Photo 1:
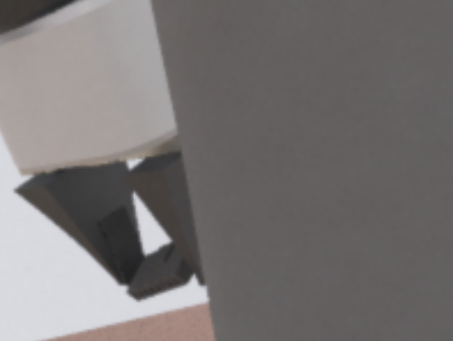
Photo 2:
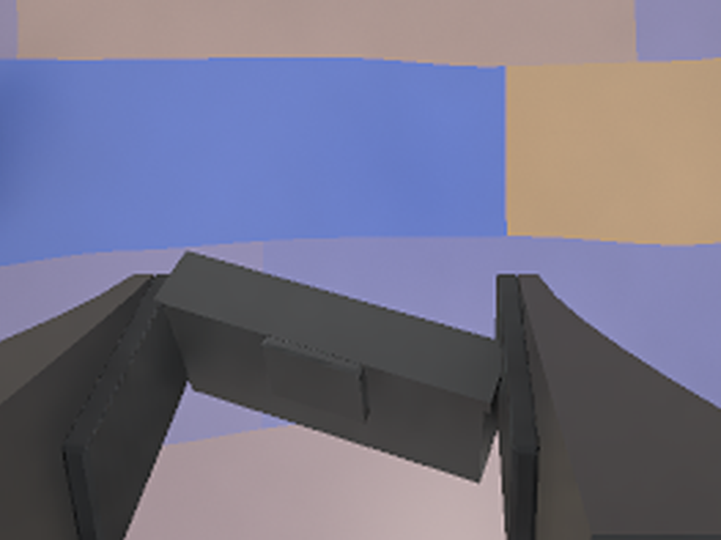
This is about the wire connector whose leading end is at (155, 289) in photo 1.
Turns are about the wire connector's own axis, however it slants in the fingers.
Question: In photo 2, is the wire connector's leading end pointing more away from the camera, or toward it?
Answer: away
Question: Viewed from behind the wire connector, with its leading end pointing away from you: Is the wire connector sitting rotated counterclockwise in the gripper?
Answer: no
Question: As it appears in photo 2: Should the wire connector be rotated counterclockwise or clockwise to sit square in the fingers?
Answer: counterclockwise
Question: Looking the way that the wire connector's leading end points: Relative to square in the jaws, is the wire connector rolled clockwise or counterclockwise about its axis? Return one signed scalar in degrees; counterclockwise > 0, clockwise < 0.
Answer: -19
